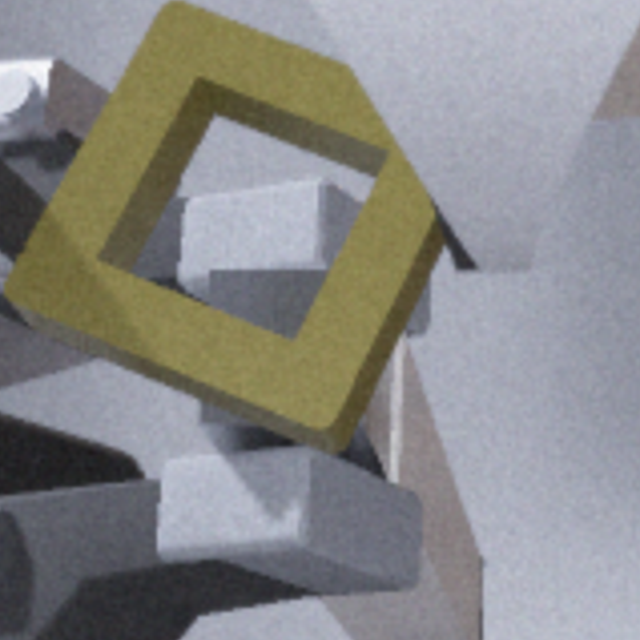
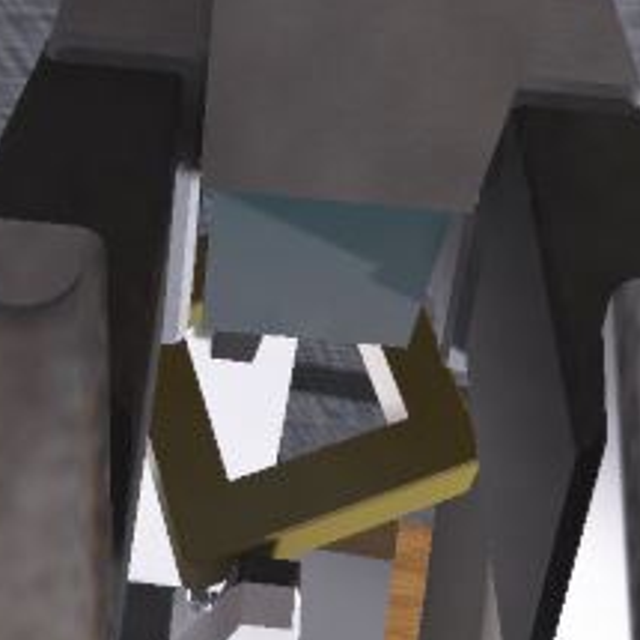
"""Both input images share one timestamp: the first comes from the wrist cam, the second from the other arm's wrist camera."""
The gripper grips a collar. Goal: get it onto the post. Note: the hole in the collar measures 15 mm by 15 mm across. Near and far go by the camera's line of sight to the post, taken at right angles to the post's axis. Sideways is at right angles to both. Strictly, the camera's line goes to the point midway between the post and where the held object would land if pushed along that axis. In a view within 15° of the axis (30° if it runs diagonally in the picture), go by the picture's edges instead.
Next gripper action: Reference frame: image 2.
Turn the collar 23° counterclockwise, as seen from its tail end. Move the collar 2 mm toward the camera. Then guide it straight on.

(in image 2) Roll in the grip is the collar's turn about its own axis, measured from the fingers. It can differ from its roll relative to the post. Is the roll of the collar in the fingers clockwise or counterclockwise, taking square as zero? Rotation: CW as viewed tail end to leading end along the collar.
Clockwise

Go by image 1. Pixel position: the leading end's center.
(261, 240)

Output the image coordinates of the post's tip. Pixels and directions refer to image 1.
(285, 346)

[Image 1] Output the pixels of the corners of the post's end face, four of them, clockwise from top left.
(210, 269), (370, 269), (363, 425), (198, 425)

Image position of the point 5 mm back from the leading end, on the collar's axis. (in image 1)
(249, 214)

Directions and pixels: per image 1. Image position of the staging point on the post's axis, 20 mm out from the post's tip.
(242, 265)

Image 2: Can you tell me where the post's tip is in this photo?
(309, 241)

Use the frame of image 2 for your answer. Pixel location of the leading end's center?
(288, 357)

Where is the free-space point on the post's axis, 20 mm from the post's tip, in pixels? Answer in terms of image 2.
(285, 361)

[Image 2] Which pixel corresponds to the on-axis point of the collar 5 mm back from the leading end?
(284, 381)

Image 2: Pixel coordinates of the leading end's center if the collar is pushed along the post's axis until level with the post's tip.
(317, 214)

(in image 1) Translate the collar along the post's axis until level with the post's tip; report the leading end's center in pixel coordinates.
(310, 340)
